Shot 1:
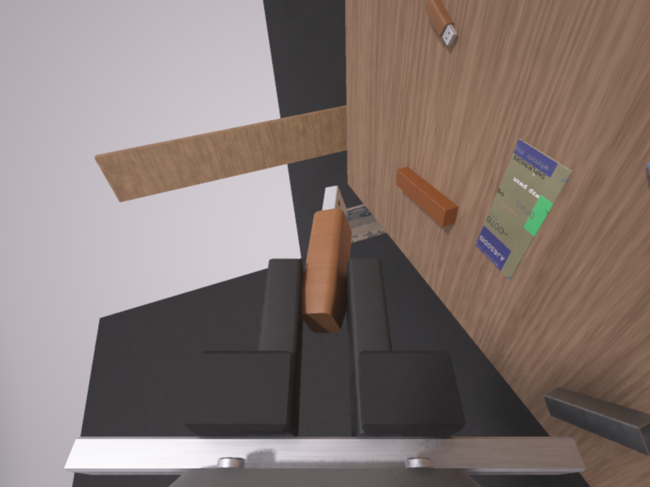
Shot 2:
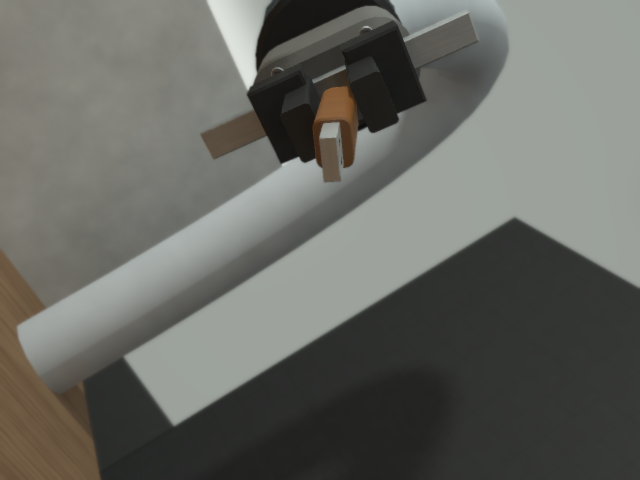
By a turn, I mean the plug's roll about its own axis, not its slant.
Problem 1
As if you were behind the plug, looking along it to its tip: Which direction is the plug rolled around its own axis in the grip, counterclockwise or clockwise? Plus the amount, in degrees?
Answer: counterclockwise, 18°
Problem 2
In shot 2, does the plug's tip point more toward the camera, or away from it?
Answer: toward
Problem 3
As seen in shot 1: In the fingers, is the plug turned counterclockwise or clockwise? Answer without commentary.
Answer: counterclockwise
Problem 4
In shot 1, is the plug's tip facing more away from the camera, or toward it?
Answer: away
